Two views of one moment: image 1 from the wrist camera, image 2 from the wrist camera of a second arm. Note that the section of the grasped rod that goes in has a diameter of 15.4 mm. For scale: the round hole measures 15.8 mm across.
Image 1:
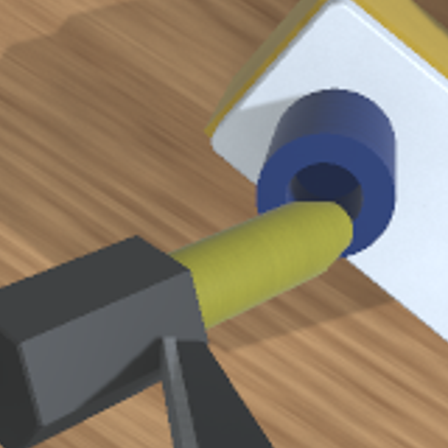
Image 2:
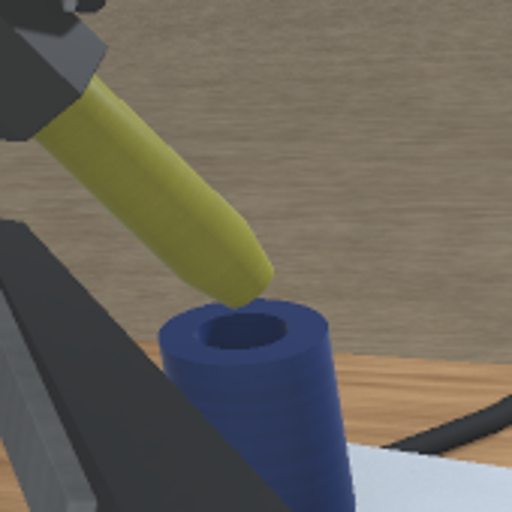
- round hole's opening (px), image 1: [324, 198]
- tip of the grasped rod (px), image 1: [331, 226]
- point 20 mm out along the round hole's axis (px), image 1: [317, 236]
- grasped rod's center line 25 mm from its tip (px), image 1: [248, 263]
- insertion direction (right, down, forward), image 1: [0.30, -0.39, 0.87]
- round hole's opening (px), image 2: [241, 330]
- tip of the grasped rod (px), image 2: [249, 286]
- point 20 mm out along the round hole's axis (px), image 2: [224, 225]
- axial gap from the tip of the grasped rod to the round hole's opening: 9.1 mm
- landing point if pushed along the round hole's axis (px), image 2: [257, 334]
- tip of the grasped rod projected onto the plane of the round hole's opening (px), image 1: [333, 209]

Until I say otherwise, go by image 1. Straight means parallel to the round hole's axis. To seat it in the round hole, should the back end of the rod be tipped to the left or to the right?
right

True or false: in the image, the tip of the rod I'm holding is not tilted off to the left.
True

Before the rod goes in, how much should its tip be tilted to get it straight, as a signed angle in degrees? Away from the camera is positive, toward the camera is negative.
+3.2°

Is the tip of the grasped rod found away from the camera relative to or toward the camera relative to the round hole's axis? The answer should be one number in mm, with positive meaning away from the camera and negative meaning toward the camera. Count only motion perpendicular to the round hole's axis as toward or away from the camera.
2.3

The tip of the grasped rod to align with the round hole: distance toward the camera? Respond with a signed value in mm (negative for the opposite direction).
2.3
